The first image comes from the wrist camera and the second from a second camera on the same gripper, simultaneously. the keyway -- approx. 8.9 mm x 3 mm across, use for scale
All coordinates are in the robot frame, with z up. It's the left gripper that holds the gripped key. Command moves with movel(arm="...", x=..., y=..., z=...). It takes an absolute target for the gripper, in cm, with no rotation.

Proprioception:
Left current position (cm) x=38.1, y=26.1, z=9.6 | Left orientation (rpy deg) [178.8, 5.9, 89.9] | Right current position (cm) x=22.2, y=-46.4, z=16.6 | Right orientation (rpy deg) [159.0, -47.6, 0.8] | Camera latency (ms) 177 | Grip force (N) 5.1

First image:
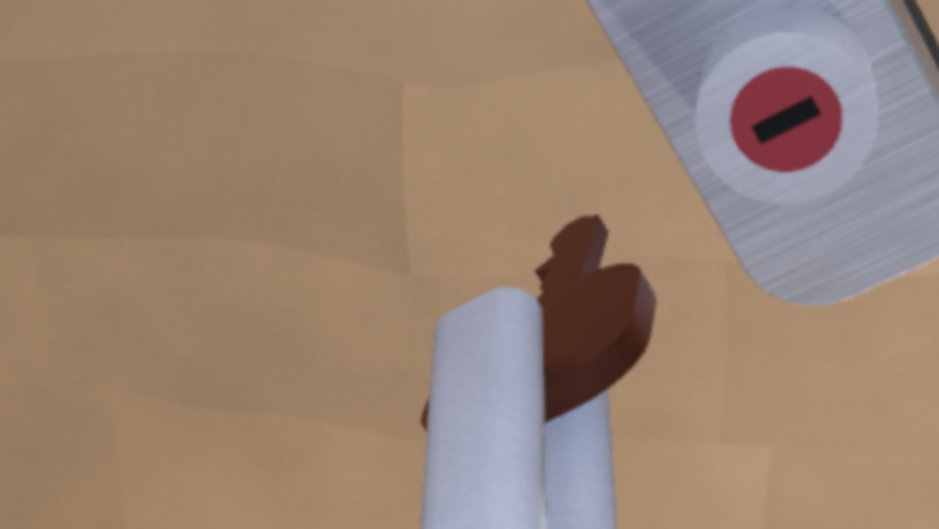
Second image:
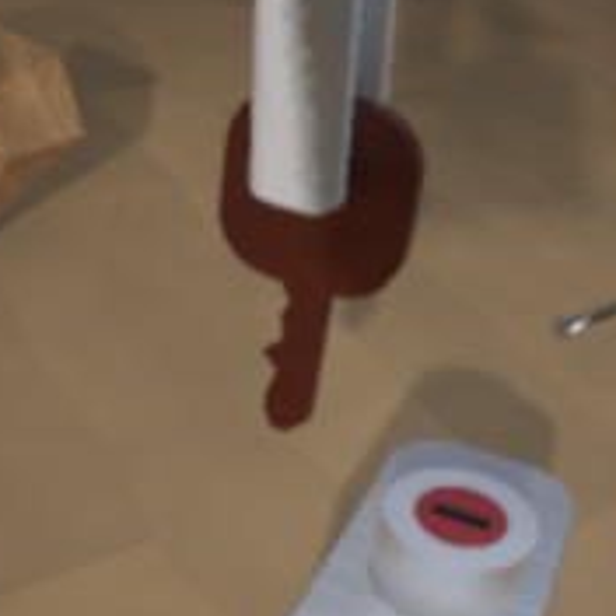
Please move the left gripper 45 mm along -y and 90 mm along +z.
movel(arm="left", x=38.1, y=21.6, z=18.6)
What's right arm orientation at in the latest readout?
[159.0, -47.6, 0.8]
